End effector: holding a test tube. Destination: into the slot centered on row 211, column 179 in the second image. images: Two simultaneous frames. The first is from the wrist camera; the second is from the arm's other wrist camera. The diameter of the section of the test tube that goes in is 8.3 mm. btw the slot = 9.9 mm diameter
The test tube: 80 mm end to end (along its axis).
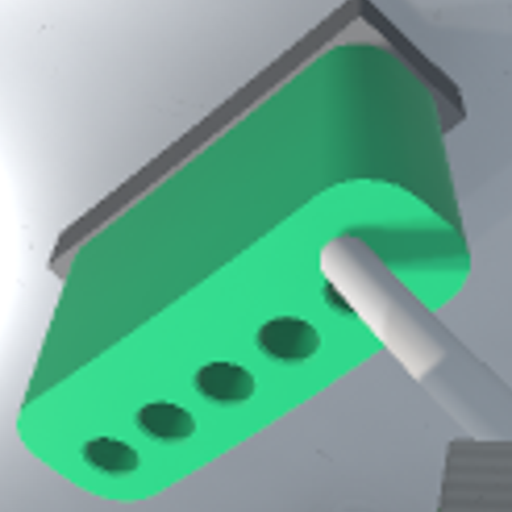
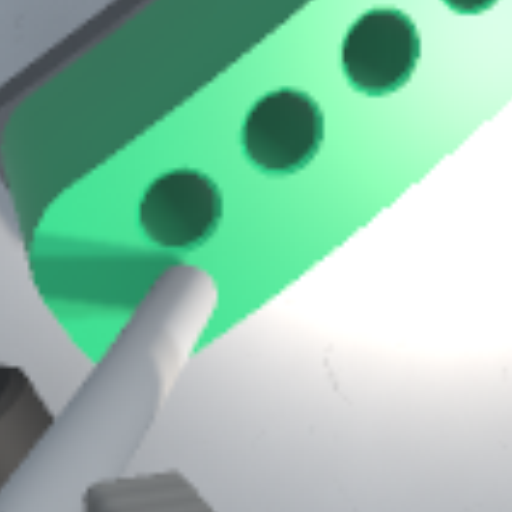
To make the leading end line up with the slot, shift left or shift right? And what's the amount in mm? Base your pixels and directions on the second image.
1.3 mm left
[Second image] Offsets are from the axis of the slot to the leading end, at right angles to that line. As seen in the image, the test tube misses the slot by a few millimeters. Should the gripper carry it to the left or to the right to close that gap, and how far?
To the left, 1.3 mm
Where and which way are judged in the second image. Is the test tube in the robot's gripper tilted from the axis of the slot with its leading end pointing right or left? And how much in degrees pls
24° right
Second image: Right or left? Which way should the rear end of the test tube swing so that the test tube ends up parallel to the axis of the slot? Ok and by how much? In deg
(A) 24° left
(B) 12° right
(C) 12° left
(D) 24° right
D
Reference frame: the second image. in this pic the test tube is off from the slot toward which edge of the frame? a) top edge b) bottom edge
b
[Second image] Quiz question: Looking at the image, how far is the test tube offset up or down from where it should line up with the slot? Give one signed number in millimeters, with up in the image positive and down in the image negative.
-9.9 mm
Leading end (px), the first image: (342, 255)
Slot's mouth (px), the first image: (358, 293)
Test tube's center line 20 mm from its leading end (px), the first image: (402, 322)
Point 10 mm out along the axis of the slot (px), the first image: (361, 329)
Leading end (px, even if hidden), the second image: (186, 293)
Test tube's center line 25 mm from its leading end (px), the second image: (138, 369)
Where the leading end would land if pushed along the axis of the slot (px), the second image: (181, 285)
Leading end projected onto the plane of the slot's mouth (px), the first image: (341, 246)
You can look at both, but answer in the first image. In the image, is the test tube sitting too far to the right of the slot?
No
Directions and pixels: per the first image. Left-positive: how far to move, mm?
-2.3 mm
